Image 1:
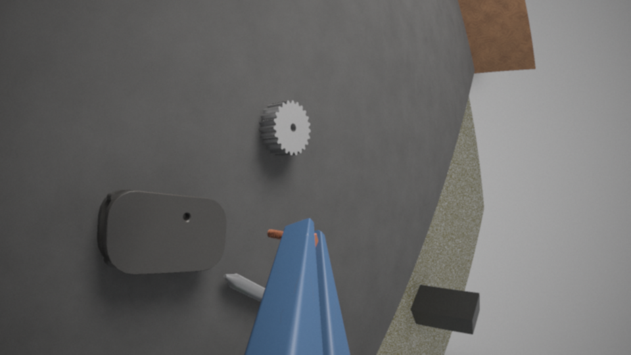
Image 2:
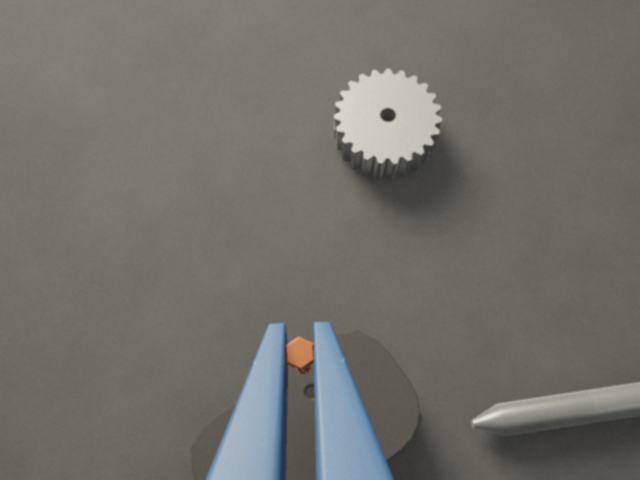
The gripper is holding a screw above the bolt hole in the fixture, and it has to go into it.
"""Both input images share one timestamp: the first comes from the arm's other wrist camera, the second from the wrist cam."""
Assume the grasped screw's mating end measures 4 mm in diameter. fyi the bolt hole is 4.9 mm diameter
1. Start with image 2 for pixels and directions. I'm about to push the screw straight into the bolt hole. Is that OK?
Yes. It's lined up and straight, so guide it straight in.
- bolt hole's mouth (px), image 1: (186, 217)
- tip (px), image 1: (270, 233)
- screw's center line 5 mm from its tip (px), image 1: (277, 234)
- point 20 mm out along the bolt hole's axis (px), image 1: (203, 220)
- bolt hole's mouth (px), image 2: (311, 391)
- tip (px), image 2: (303, 367)
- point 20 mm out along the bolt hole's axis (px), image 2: (310, 387)
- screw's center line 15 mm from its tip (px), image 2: (301, 359)
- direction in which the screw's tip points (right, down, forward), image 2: [0.01, 0.32, 0.95]
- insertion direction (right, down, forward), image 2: [0.01, 0.32, 0.95]
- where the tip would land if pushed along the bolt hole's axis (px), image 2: (311, 391)
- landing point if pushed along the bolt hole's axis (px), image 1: (187, 216)
